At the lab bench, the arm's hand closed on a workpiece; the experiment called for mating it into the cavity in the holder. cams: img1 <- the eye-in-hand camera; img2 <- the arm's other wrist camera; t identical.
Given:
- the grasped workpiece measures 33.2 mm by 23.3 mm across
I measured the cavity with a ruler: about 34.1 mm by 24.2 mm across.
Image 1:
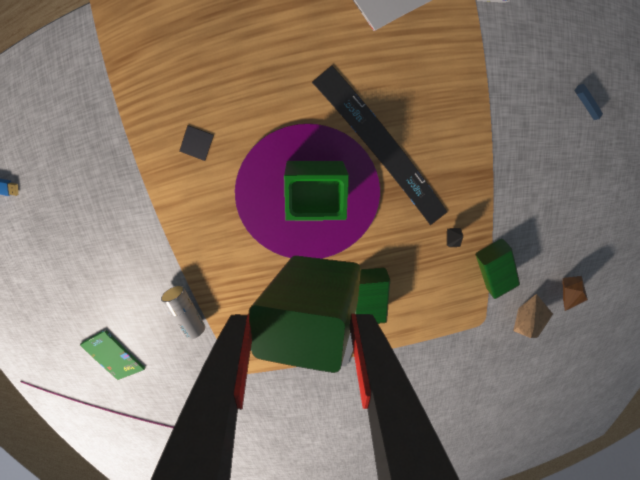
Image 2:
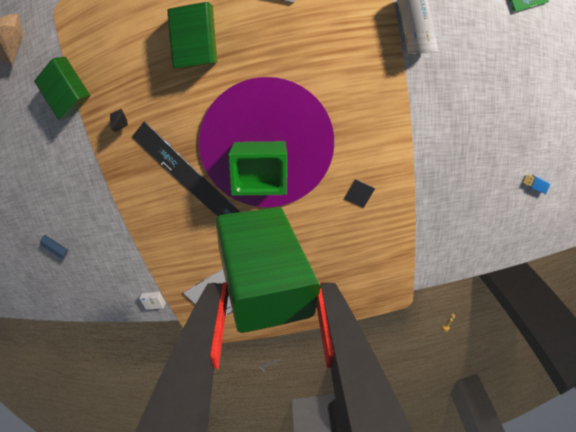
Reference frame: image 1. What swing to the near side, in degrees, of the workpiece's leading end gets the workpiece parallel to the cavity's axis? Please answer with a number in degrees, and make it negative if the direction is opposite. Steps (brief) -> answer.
Leading end at x=323, y=281
30 mm back along its center line: x=308, y=313
If it were straight, that would be at x=328, y=325
The difference has a component of 11.1 px to the near side
At about 1.9 px/mm, that's 11.1 / 1.9 = 5.8 mm
Its rear end leans asin(5.8 / 30) = 11° that way, so its leading end points to the far side
Answer: 11
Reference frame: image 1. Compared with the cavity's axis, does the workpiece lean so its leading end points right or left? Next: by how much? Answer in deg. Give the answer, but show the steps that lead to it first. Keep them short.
Leading end at x=323, y=281
30 mm back along its center line: x=308, y=313
If it were straight, that would be at x=328, y=325
The difference has a component of 18.3 px left
At about 2.55 px/mm, that's 18.3 / 2.55 = 7.2 mm
Its rear end leans asin(7.2 / 30) = 14° that way, so its leading end points right
Answer: 14° right
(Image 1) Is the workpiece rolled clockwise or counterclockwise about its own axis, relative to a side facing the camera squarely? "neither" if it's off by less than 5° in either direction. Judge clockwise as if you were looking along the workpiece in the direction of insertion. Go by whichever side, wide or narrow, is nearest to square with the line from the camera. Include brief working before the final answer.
Across its leading end, its midline runs from x=289, y=277 to x=359, y=286
Square to the camera, that would run from x=292, y=266 to x=355, y=297
So it's rolled about 21° counterclockwise
Answer: Counterclockwise
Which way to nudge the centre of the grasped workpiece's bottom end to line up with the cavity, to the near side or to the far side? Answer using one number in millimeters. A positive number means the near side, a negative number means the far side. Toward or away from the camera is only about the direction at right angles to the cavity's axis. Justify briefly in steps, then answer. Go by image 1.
Image 1: leading end at x=323, y=281, cavity at x=316, y=198
Image 2: leading end at x=250, y=229, cavity at x=258, y=175
Let g be the gap along the axis, d the offset away from image 1's camera, and s the offset to the right in image 1
s ≈ -0.5 mm
In image 1 it looks 38.8 mm out along the axis: 0.36 g + 0.93 d = 38.8
In image 2 it looks 27.1 mm out along the axis: 0.35 g - 0.91 d + 0.22 s = 27.1
Solving: g = 92.8 mm, d = 5.8 mm
Answer: 5.8
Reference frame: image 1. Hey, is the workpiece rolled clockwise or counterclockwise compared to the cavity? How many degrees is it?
1° clockwise
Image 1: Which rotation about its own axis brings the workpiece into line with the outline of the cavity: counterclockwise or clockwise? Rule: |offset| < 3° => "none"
none
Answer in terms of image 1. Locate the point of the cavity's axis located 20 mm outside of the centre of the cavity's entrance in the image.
x=317, y=209
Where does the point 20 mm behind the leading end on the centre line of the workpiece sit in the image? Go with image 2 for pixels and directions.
x=259, y=258
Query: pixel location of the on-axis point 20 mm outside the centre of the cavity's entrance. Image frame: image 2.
x=257, y=185
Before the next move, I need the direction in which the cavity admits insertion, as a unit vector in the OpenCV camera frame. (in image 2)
[-0.05, -0.47, 0.88]
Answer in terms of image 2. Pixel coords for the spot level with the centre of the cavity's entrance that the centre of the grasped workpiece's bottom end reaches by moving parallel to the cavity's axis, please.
x=257, y=167
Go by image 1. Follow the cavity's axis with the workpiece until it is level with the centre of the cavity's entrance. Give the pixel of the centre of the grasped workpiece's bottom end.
x=316, y=206
